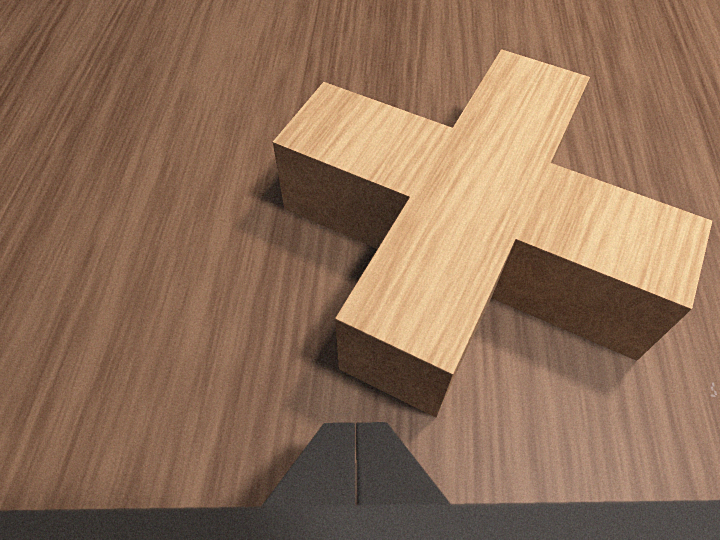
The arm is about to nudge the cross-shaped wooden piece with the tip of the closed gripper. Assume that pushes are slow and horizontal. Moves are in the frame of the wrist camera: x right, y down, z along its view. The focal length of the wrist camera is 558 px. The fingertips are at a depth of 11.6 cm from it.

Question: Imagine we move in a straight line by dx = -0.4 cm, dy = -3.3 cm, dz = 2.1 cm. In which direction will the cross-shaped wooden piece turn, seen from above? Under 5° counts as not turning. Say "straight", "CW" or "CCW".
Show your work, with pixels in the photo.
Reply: The push goes from (355, 429) to (340, 270).
In the photo, it goes mostly up.
The center of mass is at (472, 214). Projected to the push's height, it's at (478, 190).
The push's line passes left of the center of mass.
Pushing up, left of the center of mass, turns it clockwise.
Answer: CW
